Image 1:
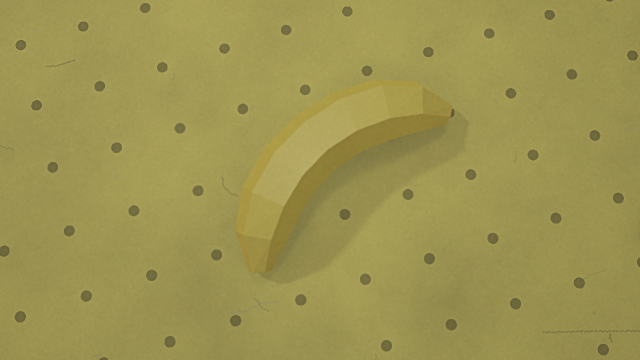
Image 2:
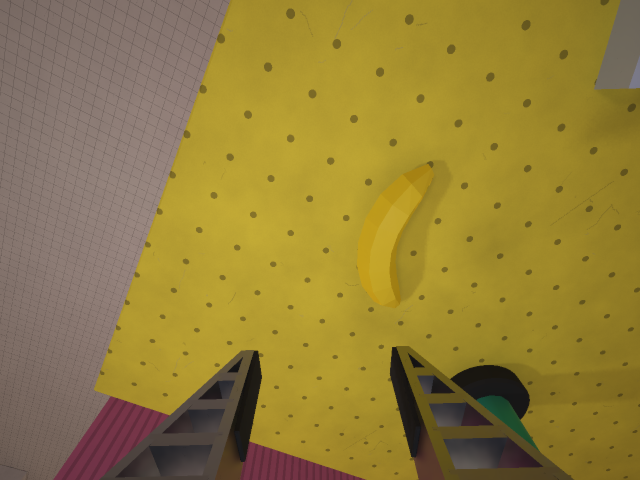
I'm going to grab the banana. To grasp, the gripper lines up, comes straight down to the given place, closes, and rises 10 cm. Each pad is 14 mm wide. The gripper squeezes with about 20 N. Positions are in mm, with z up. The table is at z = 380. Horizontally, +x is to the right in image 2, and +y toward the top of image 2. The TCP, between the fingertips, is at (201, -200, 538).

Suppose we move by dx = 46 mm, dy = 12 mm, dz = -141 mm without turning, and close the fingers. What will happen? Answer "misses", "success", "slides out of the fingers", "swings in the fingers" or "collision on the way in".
collision on the way in

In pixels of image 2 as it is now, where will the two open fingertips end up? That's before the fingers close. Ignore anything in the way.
(348, 211) and (412, 209)

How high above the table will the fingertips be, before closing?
17 mm

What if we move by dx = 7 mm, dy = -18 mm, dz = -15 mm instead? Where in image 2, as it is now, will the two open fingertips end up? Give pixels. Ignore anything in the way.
(283, 366) and (394, 363)

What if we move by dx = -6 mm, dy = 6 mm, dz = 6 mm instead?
(239, 366) and (379, 362)

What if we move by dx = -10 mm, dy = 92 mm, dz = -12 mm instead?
(209, 99) and (377, 94)

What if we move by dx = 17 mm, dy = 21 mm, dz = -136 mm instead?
(311, 201) and (377, 199)
